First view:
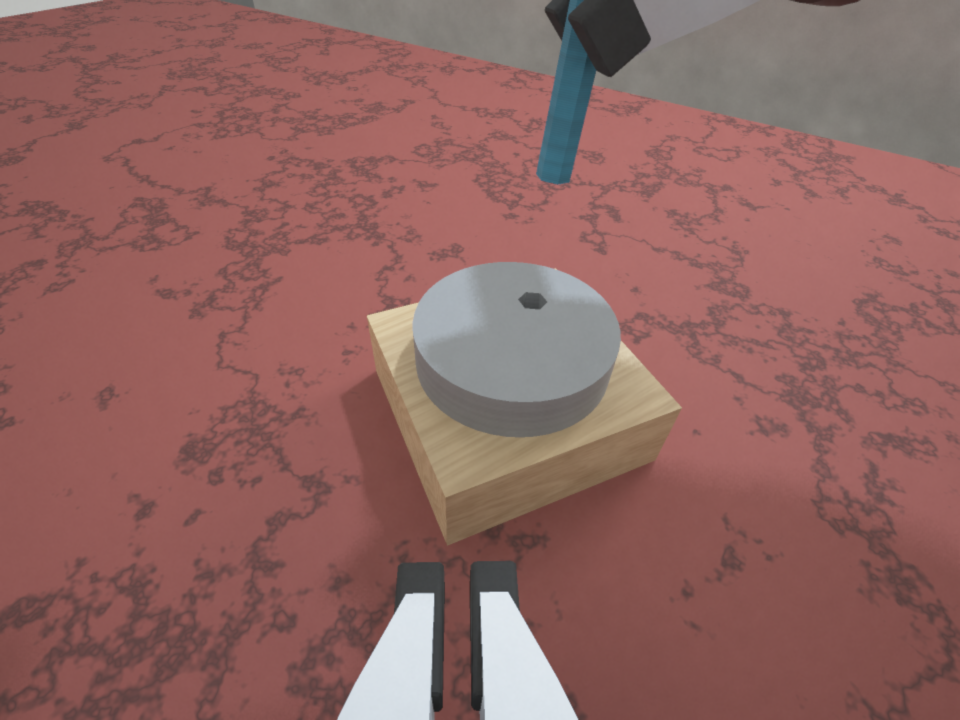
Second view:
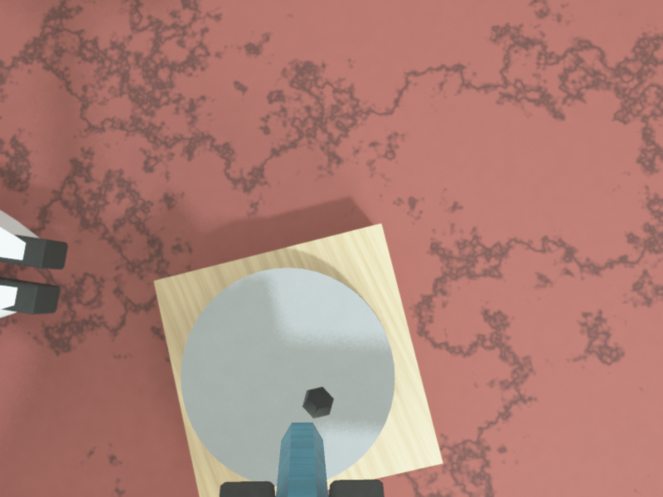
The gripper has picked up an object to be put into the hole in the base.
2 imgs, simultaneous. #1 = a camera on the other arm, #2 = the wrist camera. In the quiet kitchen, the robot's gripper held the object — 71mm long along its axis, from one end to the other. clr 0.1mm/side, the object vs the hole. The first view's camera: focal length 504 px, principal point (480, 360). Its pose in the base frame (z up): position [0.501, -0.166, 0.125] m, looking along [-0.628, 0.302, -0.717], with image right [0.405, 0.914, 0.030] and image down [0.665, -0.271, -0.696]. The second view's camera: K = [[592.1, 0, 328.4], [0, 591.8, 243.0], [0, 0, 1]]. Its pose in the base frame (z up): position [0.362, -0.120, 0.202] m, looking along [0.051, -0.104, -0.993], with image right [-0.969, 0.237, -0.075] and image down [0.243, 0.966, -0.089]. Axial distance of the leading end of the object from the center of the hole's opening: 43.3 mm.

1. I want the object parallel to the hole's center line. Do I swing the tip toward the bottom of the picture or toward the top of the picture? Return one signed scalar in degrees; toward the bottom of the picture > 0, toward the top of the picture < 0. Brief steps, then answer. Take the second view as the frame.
Tip at (302, 439)
20 mm back along its center line: (302, 476)
If it were straight, that would be at (290, 463)
The difference has a component of 12.6 px toward the bottom of the picture
At about 5.1 px/mm, that's 12.6 / 5.1 = 2.5 mm
Its back end leans asin(2.5 / 20) = 7° that way, so its tip points toward the top of the picture
Final answer: 7
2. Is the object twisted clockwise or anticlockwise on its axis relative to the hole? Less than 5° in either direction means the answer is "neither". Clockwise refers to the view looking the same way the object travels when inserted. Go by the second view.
clockwise
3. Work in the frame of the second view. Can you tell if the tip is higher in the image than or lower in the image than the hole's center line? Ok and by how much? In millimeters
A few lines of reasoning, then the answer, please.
Tip at (302, 439), hole at (318, 402)
Gap along the axis ≈ 43.3 mm
Pushed straight in, it lands at (318, 406)
Its miss has a component of 3.5 px toward the bottom of the picture
Scale that way ≈ 3.31 px/mm
Offset = 3.5 / 3.31 = 1.1 mm
Final answer: lower, 1.1 mm
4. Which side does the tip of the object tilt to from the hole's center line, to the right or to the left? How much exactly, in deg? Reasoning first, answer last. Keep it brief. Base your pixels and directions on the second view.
Tip at (302, 439)
20 mm back along its center line: (302, 476)
If it were straight, that would be at (290, 463)
The difference has a component of 11.7 px to the right
At about 4.92 px/mm, that's 11.7 / 4.92 = 2.4 mm
Its back end leans asin(2.4 / 20) = 7° that way, so its tip points to the left
Final answer: left, 7°
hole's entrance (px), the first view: (532, 300)
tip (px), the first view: (552, 178)
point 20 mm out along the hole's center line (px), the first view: (539, 250)
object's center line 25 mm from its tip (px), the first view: (574, 78)
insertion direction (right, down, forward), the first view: [-0.03, 0.70, 0.72]
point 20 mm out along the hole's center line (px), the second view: (311, 415)
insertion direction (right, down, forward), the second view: [0.07, 0.09, 0.99]
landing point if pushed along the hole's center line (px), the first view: (535, 299)
